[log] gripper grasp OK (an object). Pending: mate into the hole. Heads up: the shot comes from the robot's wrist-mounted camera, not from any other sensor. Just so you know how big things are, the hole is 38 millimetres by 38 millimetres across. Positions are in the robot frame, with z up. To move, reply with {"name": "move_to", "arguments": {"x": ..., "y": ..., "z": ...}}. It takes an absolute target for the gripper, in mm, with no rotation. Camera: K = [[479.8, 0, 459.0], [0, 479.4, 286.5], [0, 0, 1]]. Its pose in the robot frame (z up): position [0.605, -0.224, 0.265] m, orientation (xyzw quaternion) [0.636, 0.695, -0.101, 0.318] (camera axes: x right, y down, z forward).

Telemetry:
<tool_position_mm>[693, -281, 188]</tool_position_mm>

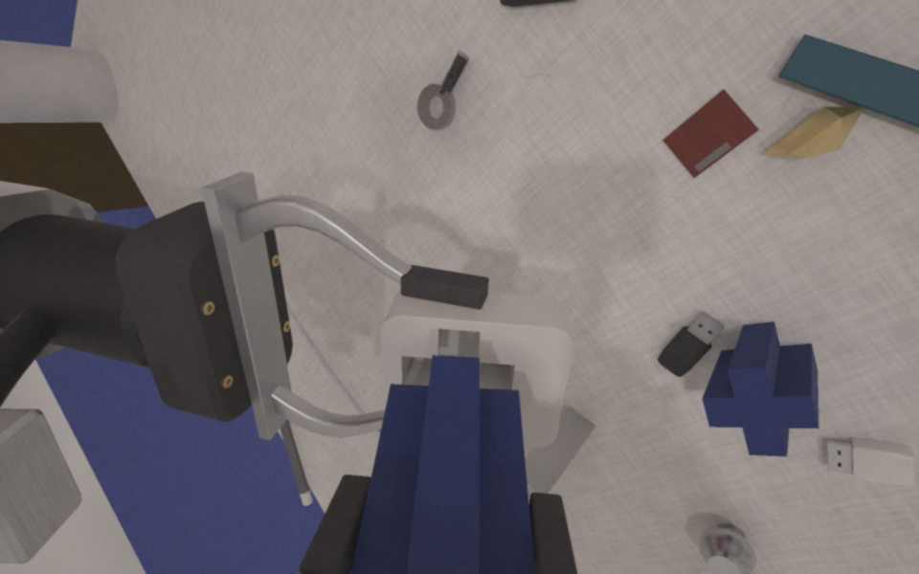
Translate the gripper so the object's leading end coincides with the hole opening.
{"name": "move_to", "arguments": {"x": 695, "y": -291, "z": 172}}

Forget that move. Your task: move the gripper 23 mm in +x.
{"name": "move_to", "arguments": {"x": 716, "y": -281, "z": 188}}
